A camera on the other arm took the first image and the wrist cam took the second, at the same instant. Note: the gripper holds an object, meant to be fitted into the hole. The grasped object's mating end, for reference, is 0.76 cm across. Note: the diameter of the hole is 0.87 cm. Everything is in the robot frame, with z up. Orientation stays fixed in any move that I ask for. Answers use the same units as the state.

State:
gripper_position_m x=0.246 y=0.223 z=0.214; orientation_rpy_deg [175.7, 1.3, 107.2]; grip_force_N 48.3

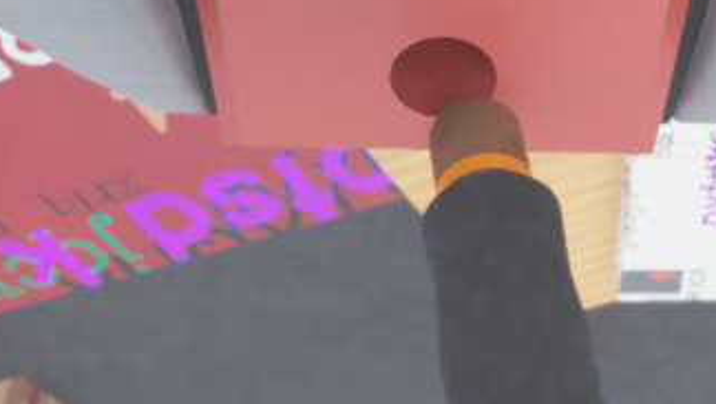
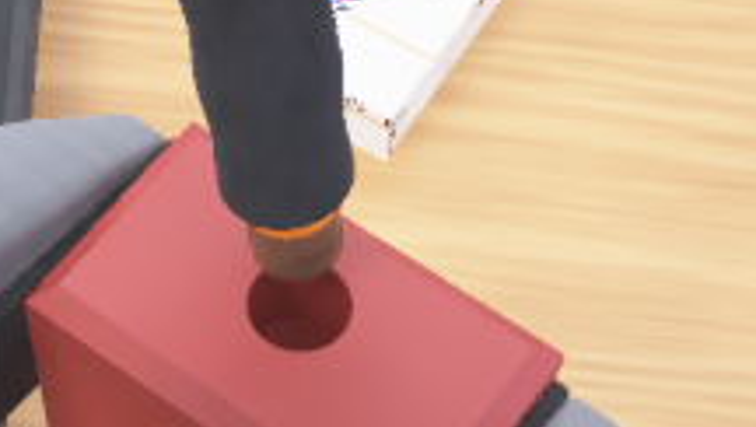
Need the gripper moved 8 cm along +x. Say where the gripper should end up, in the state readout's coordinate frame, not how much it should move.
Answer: x=0.326 y=0.223 z=0.214
